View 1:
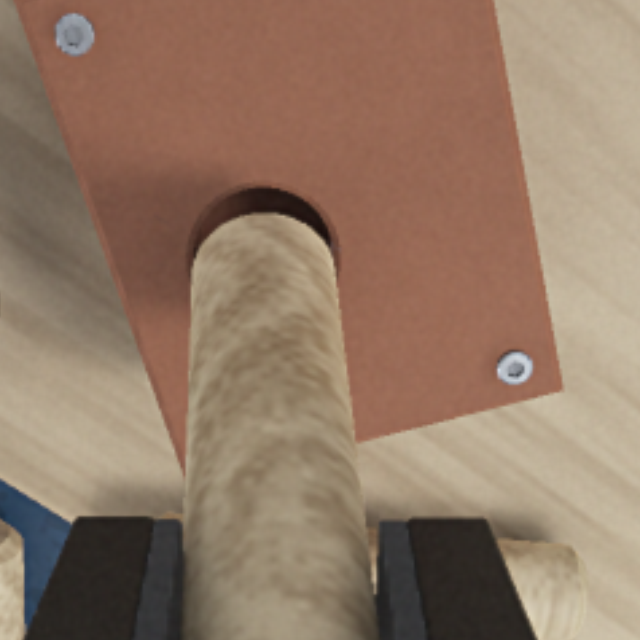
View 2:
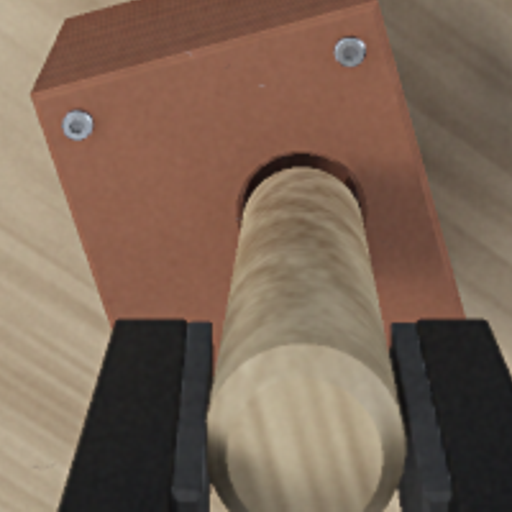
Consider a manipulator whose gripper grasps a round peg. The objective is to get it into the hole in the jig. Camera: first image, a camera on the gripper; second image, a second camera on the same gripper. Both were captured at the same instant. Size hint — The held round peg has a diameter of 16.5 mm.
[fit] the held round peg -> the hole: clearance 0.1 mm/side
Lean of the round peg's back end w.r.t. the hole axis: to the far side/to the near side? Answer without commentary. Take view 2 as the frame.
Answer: Near side
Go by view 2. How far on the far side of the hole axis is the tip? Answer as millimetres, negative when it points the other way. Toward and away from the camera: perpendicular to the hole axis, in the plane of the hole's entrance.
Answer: 0.0
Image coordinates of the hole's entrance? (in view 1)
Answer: [263, 260]
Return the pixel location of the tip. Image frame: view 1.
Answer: [262, 268]
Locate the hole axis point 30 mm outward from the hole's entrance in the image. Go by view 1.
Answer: [259, 352]
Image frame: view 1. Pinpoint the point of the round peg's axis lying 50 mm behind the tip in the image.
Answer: [276, 571]
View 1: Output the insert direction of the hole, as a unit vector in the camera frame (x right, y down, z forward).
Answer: [0.03, -0.51, 0.86]
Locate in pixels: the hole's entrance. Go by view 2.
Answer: [301, 211]
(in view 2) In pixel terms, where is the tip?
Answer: [302, 224]
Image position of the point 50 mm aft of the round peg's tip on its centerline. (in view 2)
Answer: [303, 366]
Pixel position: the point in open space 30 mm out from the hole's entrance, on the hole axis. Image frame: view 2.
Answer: [311, 339]
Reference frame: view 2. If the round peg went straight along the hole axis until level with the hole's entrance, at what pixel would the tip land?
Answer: [301, 211]
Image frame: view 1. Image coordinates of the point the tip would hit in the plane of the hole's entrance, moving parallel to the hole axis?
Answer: [263, 259]
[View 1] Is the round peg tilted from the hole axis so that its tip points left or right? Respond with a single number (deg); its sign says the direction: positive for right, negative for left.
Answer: -3
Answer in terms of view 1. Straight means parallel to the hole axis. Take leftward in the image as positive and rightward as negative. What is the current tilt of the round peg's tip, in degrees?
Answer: 3°
